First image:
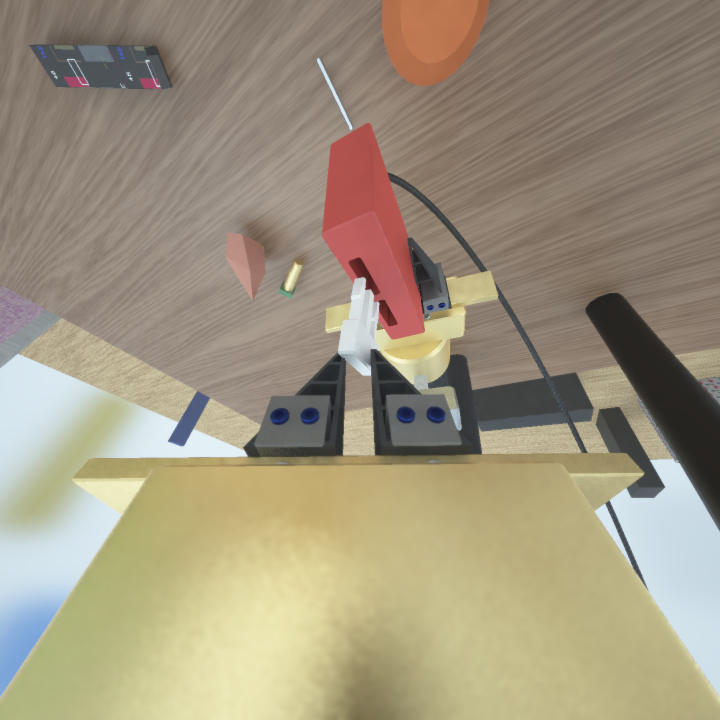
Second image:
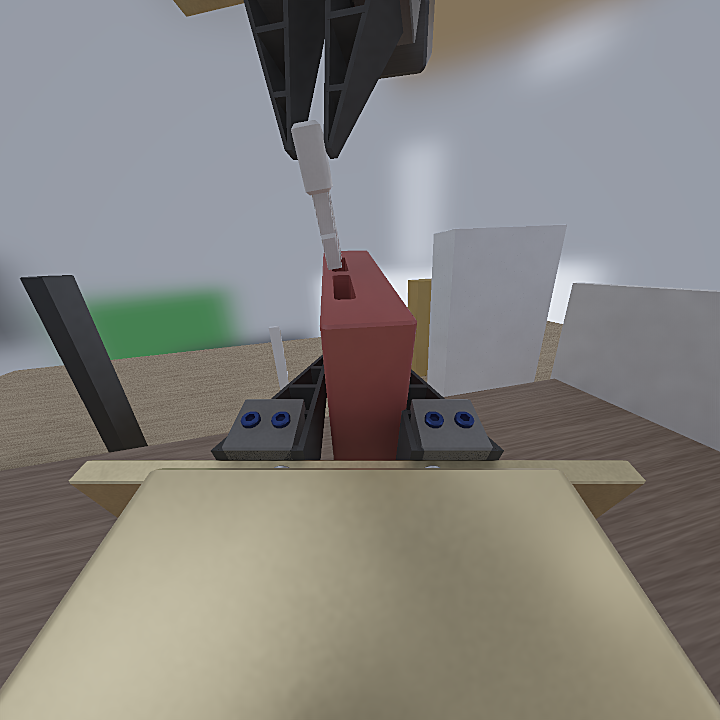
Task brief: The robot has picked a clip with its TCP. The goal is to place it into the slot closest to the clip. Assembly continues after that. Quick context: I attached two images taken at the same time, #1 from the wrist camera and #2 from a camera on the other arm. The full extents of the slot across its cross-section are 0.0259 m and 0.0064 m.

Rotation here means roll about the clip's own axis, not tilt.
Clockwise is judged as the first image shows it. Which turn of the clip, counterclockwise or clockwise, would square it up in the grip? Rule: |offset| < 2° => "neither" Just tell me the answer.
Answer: Clockwise
